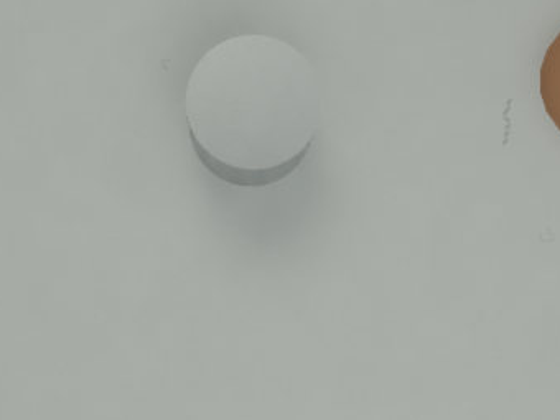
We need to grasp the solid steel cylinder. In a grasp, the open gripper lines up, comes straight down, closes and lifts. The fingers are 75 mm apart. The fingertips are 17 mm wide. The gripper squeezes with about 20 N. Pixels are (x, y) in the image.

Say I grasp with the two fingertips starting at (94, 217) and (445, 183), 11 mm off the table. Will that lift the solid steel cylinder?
No
